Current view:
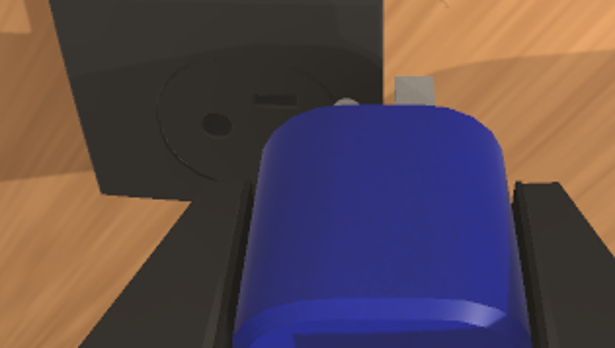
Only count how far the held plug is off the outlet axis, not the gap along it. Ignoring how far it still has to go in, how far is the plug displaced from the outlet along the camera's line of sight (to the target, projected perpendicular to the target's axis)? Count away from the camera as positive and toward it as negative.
-9.5 mm
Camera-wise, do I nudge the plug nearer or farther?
farther
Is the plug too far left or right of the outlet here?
right
